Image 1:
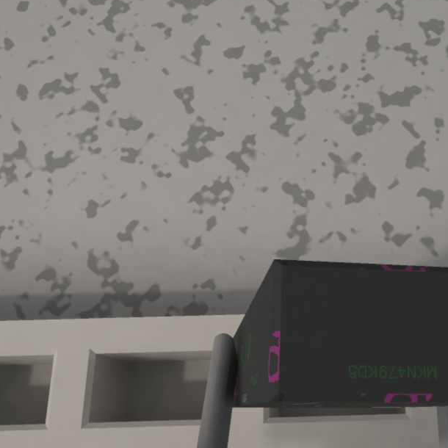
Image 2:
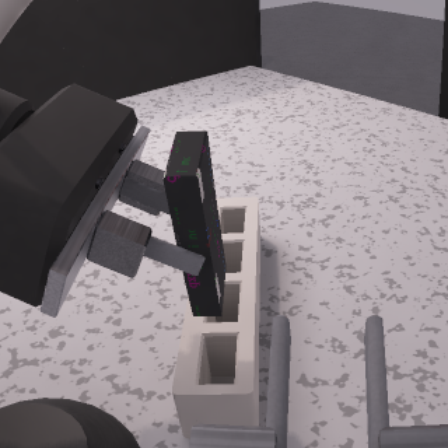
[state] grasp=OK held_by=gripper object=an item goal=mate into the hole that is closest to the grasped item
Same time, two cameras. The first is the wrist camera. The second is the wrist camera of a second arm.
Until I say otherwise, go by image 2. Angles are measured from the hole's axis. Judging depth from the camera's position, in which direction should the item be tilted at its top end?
Away from the camera's position
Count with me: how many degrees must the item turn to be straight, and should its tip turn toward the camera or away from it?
11.7 degrees, toward the camera.
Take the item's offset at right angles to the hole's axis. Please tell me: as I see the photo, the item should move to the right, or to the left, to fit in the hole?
To the left
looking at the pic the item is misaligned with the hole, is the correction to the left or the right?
to the left
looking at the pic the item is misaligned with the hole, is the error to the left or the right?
to the right
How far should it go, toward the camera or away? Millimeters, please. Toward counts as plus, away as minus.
+6.3 mm
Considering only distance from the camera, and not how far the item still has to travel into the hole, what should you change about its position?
Move it closer to the camera
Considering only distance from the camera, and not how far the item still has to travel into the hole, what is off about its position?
It is too far from the camera
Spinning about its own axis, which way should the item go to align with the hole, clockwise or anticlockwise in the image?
It should go anticlockwise.
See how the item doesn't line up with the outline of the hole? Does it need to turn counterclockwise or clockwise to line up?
counterclockwise
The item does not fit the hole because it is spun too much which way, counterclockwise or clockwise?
clockwise
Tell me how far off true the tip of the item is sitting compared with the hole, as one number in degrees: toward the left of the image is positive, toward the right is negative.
-2.3°
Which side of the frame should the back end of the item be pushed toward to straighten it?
Right
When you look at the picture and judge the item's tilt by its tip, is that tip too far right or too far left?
The tip is too far right.
